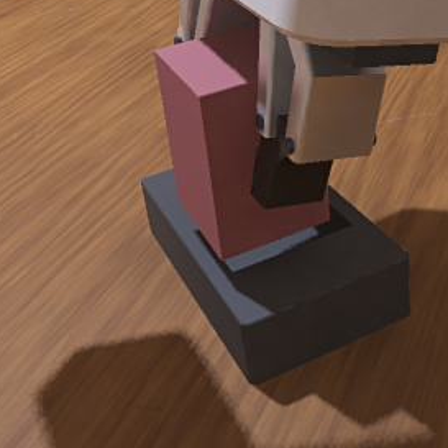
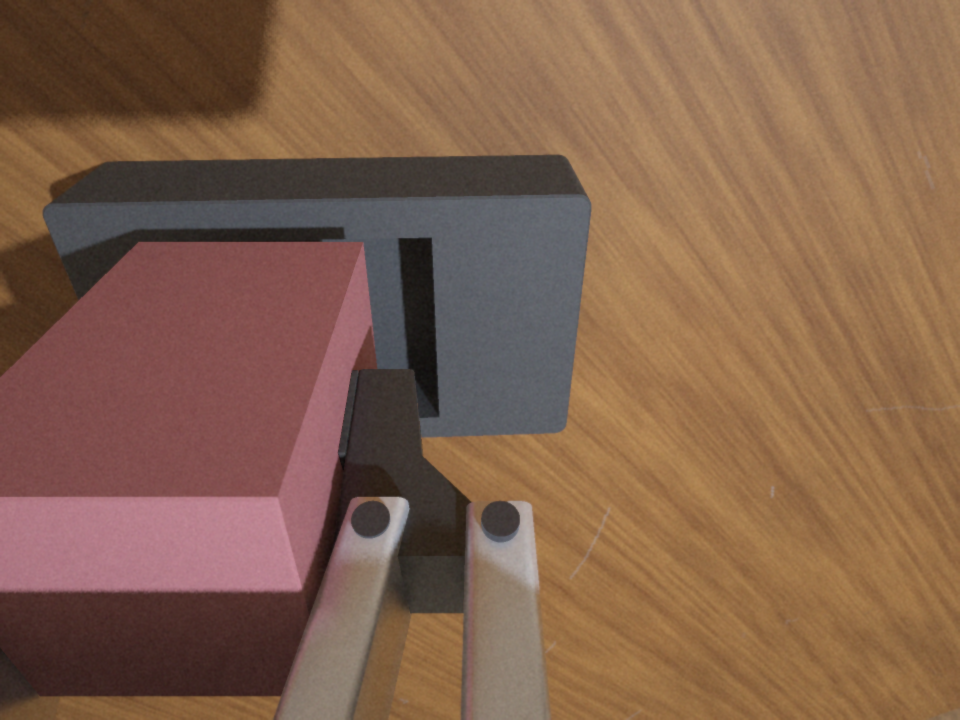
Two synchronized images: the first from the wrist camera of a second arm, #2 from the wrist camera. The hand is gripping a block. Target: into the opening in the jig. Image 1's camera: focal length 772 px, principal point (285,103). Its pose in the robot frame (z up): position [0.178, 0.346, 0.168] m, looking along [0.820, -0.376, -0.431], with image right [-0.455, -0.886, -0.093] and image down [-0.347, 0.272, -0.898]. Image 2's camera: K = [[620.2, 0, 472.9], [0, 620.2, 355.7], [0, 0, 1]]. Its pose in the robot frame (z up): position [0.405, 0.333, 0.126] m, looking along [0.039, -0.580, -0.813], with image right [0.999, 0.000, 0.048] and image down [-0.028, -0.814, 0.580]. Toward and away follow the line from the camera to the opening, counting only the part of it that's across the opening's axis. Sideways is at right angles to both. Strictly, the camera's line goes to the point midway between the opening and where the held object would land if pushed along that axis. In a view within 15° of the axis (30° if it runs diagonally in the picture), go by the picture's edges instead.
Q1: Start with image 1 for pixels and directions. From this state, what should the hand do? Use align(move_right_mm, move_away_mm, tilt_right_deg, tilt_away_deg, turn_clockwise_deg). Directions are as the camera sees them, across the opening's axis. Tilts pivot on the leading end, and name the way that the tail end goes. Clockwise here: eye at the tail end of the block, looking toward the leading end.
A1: align(4.1, 9.8, -1, 3, 0)
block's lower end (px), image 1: (251,210)
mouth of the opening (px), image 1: (265,215)
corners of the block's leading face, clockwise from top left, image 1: (178,200), (276,167), (329,220), (222,262)
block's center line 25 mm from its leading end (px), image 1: (244,143)
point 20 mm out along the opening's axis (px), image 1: (258,164)
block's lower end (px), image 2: (272,334)
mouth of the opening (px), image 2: (328,339)
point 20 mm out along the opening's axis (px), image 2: (311,403)
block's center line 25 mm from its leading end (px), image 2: (227,428)
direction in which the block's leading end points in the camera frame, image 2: [0.00, -0.58, 0.81]
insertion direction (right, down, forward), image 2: [-0.05, -0.58, 0.81]
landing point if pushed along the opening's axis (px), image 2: (282,308)
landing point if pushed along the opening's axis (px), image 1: (255,234)
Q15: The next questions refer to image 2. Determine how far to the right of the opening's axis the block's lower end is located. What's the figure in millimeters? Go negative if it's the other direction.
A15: -10
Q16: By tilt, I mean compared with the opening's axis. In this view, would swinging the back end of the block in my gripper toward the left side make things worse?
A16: Yes
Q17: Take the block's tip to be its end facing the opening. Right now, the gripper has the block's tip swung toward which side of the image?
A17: Right
